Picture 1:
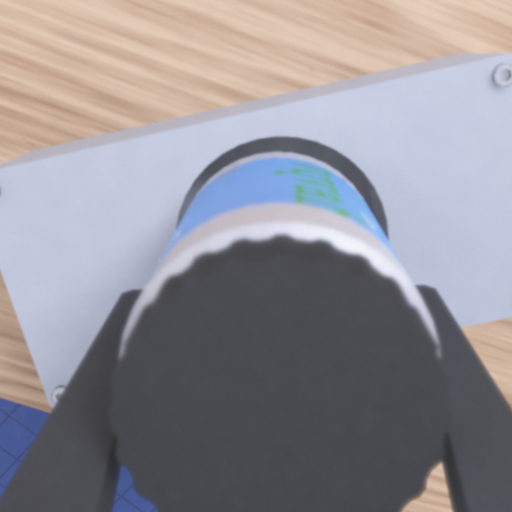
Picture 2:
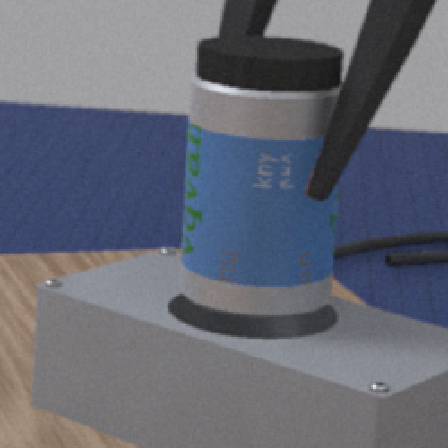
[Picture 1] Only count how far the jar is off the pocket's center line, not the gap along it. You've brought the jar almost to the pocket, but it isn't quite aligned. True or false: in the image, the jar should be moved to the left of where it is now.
False
